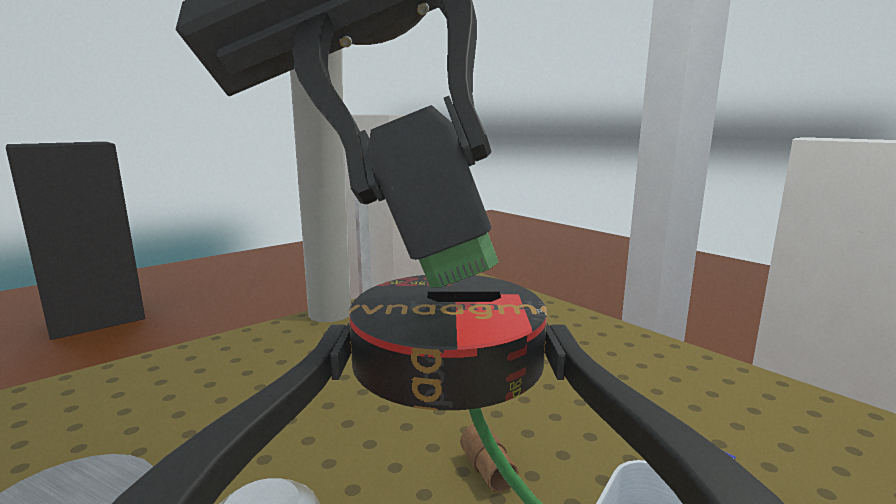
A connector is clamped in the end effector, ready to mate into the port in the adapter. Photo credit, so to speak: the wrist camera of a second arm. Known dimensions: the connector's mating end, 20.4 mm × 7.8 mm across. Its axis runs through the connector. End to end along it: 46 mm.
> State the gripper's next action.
Tilt the connector's top 21.3 deg to the right, pivoting on its bottom. Then push it straight in.
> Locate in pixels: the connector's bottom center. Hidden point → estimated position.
[464, 274]
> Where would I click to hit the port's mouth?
[464, 296]
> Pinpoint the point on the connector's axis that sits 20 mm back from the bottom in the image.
[438, 208]
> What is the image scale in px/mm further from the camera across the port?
1.3
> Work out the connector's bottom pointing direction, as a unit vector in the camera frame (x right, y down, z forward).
[0.36, 0.90, 0.24]
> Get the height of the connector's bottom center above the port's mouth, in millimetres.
6.6
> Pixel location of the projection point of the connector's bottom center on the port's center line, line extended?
[464, 274]
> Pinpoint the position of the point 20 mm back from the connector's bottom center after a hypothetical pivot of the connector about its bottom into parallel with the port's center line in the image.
[465, 204]
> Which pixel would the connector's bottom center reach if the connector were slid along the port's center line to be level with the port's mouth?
[464, 296]
